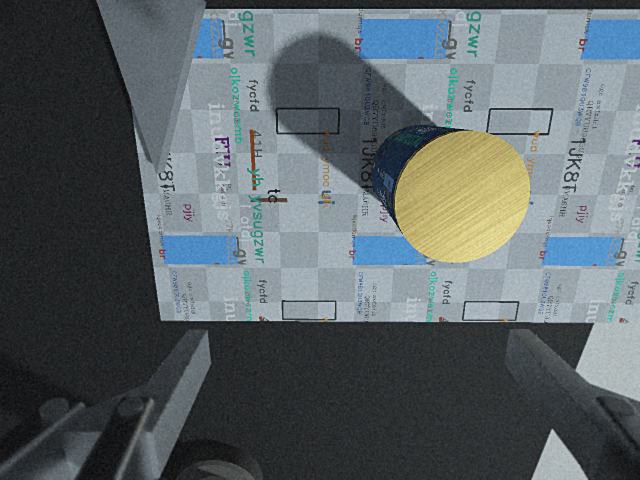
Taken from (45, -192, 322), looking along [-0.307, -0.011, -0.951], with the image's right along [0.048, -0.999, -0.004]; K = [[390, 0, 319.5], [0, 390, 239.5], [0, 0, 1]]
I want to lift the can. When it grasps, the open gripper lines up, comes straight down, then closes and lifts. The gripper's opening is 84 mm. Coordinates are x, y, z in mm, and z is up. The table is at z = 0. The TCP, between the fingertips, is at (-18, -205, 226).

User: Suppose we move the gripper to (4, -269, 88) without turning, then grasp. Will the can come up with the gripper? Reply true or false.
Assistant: true
